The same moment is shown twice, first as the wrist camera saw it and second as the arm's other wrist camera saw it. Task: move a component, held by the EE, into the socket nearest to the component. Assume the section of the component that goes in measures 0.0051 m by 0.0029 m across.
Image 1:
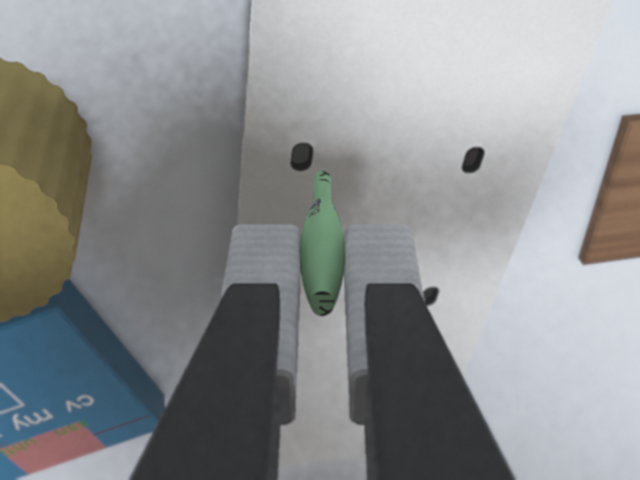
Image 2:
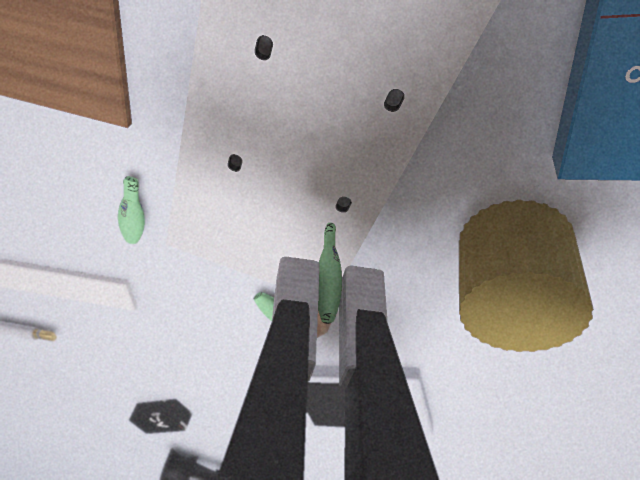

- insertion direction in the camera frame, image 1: [-0.17, -0.63, 0.76]
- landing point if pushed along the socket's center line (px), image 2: [335, 205]
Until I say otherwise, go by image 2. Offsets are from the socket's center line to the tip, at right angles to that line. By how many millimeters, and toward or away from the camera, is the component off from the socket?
1 mm away from the camera.
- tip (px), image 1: [322, 180]
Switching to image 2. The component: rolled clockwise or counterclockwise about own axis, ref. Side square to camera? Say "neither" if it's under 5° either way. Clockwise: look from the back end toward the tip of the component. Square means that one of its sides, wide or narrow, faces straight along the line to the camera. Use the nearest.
clockwise
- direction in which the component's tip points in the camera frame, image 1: [0.00, -0.62, 0.79]
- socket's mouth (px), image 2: [343, 204]
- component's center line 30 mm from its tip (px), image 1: [322, 297]
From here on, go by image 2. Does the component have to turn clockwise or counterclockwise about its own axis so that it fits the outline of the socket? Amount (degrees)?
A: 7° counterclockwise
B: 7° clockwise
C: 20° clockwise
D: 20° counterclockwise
B
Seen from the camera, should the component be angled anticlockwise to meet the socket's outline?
No
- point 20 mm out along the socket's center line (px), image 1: [320, 222]
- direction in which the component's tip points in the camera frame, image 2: [0.03, -0.73, 0.69]
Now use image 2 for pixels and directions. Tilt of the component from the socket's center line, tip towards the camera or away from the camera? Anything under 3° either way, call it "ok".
ok
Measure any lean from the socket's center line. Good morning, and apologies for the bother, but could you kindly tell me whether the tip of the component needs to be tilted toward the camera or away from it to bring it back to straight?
Away
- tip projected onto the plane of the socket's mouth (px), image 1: [313, 150]
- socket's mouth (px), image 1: [301, 157]
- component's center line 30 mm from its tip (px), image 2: [328, 313]
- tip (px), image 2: [329, 227]
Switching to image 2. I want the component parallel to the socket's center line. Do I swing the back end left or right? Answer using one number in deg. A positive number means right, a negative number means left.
-10
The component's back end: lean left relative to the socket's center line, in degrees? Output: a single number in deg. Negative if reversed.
-10
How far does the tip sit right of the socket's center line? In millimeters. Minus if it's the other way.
-2
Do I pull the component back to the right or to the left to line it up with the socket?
right
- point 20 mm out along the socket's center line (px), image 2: [331, 250]
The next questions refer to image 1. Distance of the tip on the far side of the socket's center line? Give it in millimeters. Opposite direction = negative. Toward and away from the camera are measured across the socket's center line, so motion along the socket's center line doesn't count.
-1
